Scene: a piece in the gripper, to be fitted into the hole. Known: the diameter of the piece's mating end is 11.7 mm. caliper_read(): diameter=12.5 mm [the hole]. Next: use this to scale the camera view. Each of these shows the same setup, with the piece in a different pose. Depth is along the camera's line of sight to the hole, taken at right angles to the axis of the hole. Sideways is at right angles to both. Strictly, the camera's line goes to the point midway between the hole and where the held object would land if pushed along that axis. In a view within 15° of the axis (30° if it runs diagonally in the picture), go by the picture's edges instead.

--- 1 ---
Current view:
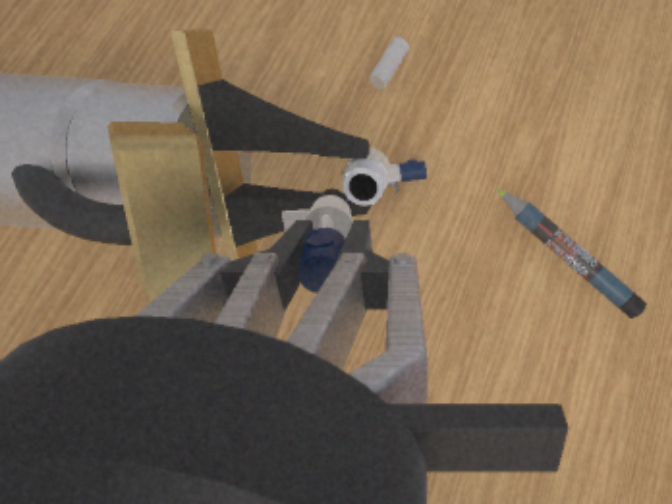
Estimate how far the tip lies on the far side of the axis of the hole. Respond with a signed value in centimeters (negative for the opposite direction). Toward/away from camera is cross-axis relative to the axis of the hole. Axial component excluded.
0.6

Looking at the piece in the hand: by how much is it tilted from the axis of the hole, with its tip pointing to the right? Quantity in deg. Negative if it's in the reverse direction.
-6.3

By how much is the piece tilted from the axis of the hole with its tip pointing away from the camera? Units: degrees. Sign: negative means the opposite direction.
3.6
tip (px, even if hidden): [332, 200]

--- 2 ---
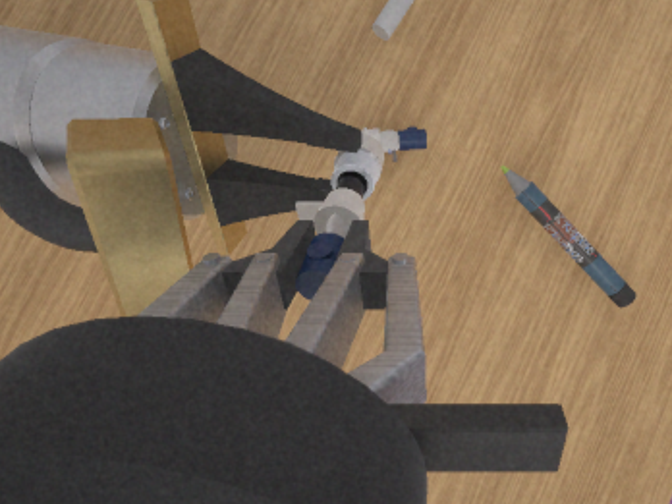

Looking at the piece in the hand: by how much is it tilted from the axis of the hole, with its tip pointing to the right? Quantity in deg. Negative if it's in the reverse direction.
0.3

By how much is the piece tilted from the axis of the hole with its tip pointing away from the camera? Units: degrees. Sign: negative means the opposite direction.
0.6
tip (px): [351, 187]

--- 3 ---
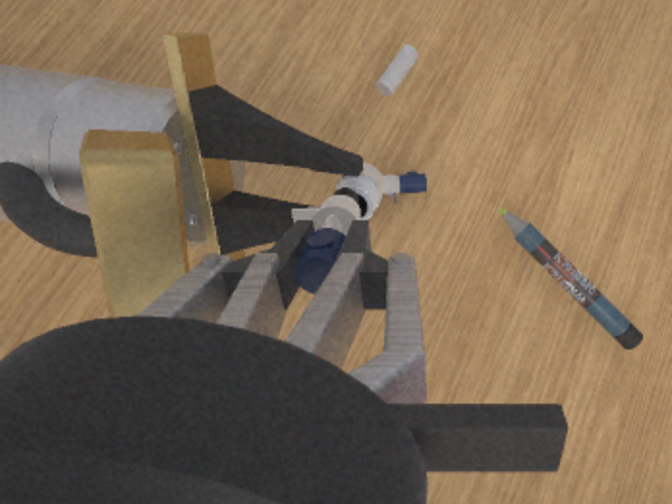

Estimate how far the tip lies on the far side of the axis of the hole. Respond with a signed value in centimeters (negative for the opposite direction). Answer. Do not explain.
-0.2

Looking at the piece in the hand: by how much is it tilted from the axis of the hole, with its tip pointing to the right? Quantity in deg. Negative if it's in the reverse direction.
-3.0
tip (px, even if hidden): [346, 199]

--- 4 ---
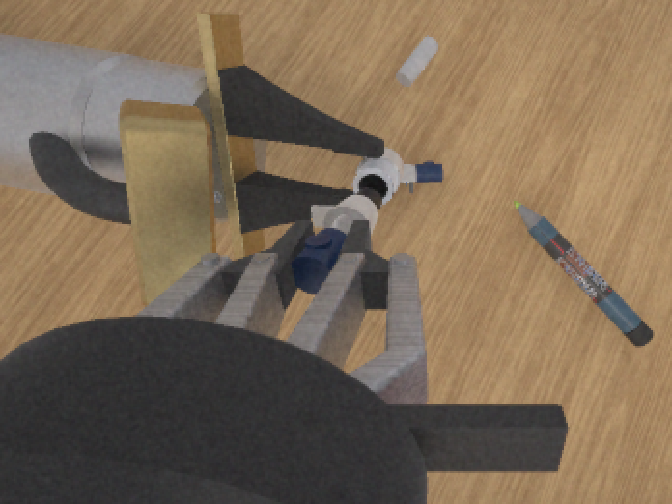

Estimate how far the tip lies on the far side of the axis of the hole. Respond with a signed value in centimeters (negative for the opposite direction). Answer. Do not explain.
0.2

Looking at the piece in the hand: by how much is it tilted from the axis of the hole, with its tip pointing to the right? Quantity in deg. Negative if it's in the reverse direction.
5.8

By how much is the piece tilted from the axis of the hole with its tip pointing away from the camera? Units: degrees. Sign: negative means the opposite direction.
-3.2
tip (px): [369, 199]

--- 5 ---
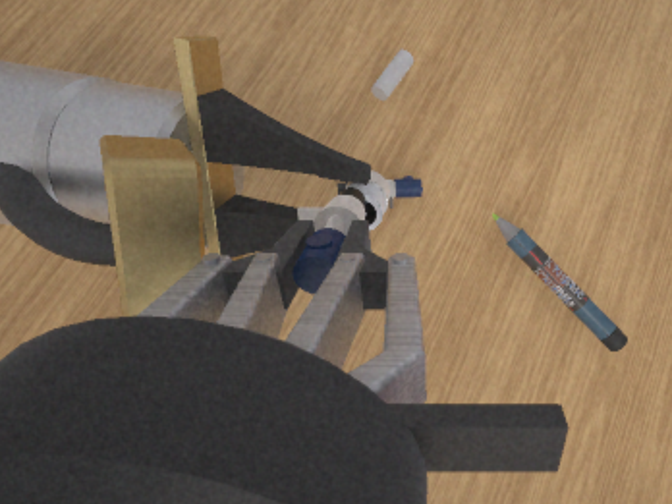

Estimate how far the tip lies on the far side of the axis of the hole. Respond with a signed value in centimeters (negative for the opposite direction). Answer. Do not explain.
-0.6

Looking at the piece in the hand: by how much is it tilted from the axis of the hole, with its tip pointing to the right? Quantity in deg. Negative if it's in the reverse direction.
2.7
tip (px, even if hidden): [352, 199]

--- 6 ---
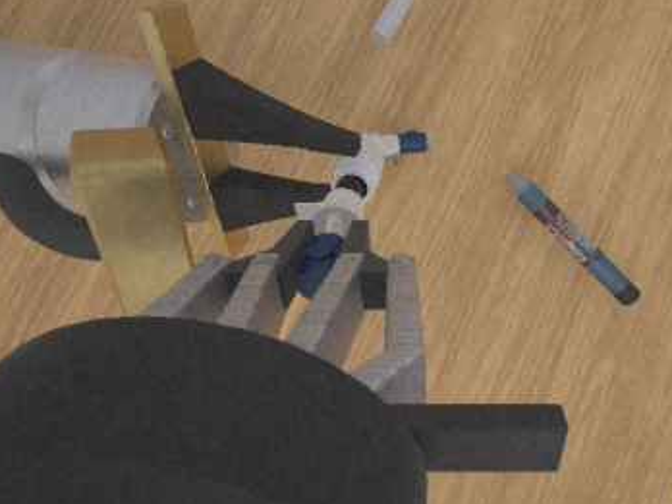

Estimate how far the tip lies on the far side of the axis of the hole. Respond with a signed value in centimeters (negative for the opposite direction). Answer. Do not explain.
-0.2

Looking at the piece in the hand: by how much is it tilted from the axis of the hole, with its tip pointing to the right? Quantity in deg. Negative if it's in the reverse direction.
-0.3

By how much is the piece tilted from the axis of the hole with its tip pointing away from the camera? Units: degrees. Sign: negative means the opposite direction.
0.6
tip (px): [349, 188]

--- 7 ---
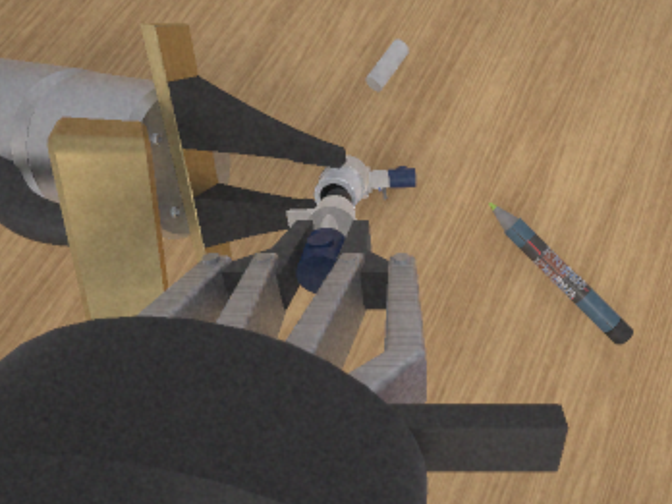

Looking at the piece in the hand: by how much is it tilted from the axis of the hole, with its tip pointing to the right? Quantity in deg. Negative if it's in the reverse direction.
-5.4

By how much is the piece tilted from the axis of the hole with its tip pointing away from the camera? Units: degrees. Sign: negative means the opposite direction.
4.3
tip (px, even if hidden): [339, 200]

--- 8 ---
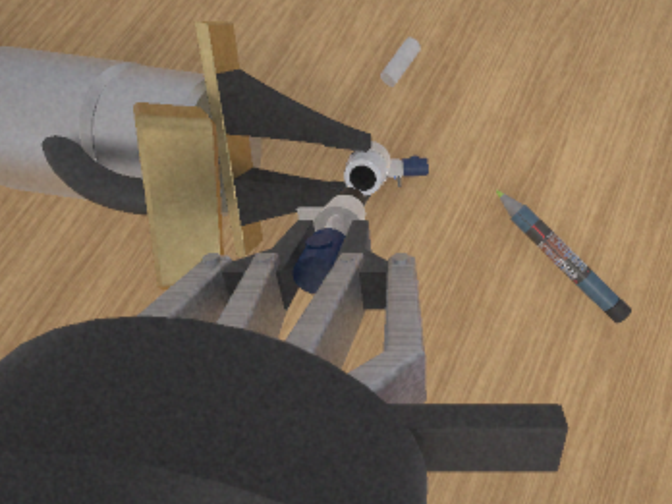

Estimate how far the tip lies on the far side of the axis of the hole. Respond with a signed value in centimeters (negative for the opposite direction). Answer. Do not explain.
0.0

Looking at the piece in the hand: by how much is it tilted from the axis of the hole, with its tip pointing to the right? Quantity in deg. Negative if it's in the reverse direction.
0.0

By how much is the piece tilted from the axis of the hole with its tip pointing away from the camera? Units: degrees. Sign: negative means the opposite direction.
0.0
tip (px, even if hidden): [352, 199]
